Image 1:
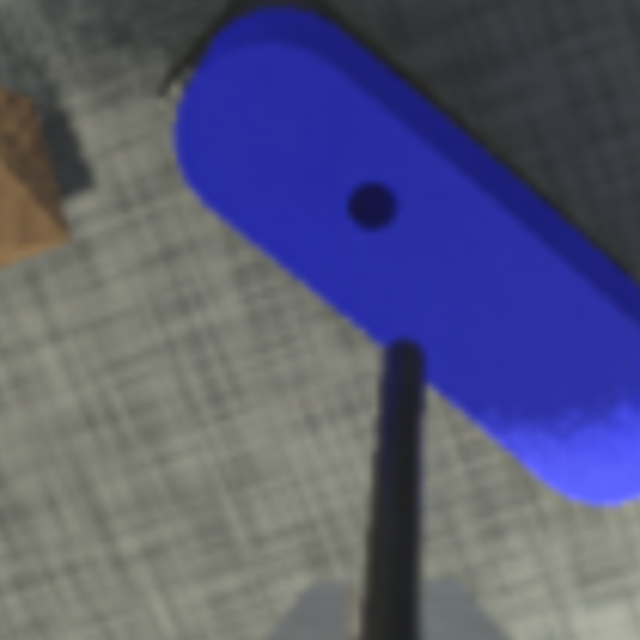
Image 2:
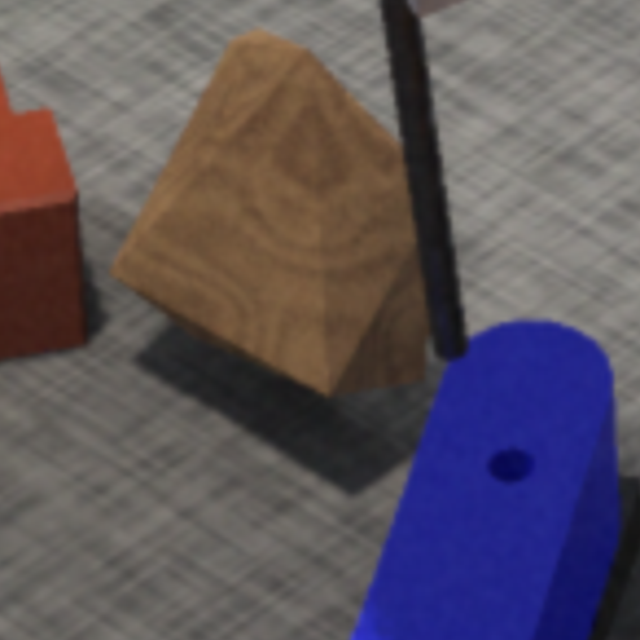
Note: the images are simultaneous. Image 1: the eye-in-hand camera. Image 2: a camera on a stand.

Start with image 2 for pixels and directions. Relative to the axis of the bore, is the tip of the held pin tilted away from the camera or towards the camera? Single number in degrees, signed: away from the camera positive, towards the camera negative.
-1

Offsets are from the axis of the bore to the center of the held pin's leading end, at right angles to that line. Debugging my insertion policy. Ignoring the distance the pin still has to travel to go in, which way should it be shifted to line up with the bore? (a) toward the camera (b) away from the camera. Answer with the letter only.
b

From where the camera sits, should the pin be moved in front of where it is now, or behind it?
behind

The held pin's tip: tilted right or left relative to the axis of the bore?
right

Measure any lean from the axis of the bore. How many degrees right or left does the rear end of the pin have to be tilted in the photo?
3° right.
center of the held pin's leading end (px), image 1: x=403, y=359
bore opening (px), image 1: x=373, y=207
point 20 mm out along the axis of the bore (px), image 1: x=374, y=259
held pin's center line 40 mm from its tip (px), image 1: x=393, y=563
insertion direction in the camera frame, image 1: [0.02, -0.50, 0.87]
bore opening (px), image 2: x=511, y=464
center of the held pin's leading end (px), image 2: x=450, y=347
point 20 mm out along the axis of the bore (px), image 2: x=503, y=350
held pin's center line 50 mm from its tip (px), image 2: x=403, y=27
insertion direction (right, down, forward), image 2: [0.07, 0.61, 0.79]
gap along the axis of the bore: 27.2 mm
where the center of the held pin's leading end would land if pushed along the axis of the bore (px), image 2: x=462, y=503
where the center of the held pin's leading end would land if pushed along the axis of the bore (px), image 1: x=398, y=275
